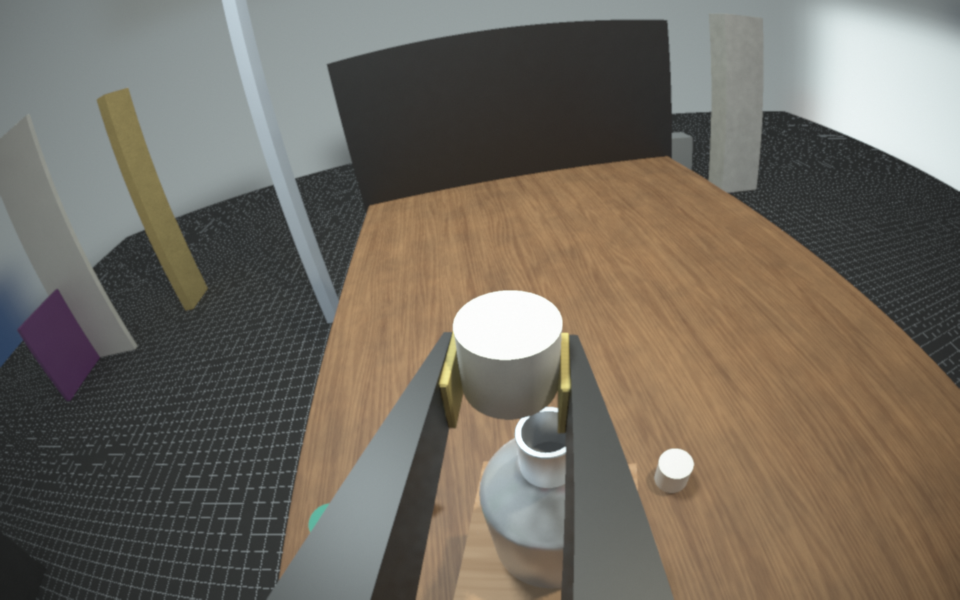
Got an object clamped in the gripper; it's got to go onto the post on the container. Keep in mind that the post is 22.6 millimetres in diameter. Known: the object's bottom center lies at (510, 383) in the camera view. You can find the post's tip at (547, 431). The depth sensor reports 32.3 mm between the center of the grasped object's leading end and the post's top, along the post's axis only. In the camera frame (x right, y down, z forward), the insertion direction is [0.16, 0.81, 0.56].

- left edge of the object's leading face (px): (462, 385)
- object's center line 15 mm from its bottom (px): (508, 343)
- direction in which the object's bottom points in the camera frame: [0.08, 0.81, 0.58]
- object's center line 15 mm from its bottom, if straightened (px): (504, 342)
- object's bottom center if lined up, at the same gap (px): (541, 364)
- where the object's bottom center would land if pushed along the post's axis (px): (520, 448)
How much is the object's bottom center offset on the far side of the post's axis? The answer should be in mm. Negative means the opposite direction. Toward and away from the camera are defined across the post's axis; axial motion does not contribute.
-6.1
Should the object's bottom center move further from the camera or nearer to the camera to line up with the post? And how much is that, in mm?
6.1 mm further
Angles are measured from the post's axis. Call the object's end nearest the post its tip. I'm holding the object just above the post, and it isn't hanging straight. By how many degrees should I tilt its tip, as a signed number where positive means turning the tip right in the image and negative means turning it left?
4°
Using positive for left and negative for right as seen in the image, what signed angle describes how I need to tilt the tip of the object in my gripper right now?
-4°
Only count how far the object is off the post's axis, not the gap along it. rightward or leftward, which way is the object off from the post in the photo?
leftward
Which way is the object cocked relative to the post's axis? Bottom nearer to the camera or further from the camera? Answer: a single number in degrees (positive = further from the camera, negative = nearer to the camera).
1
